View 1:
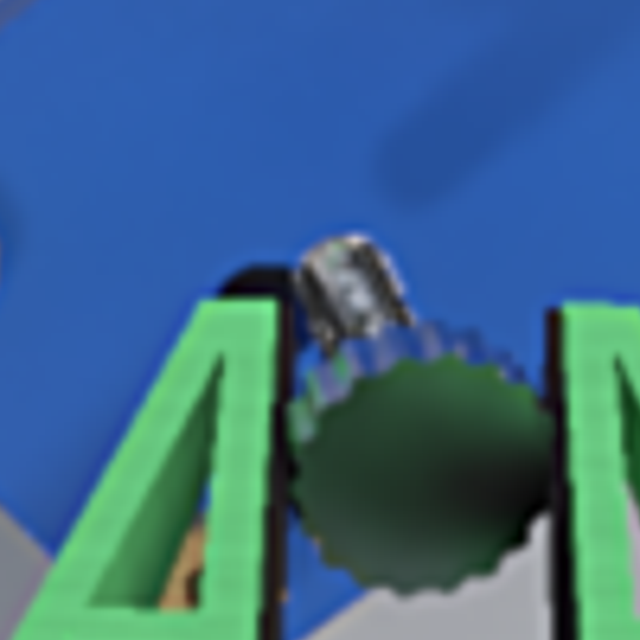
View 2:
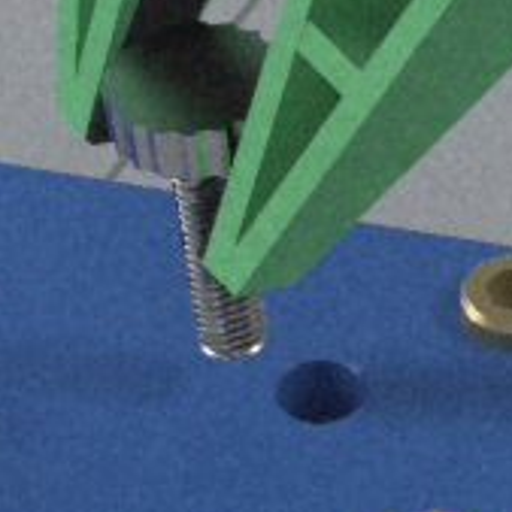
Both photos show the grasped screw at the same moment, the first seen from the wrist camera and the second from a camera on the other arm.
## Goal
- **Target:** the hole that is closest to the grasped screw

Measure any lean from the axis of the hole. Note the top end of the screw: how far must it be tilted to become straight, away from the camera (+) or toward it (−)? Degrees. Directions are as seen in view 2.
-6°

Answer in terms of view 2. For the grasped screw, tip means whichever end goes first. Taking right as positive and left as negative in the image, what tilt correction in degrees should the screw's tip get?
-3°

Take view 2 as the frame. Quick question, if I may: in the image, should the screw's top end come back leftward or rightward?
It should come back 3° rightward.

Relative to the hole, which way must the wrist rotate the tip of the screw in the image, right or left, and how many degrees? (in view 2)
Left, 3 degrees

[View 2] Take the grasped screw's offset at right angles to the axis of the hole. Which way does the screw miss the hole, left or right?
left
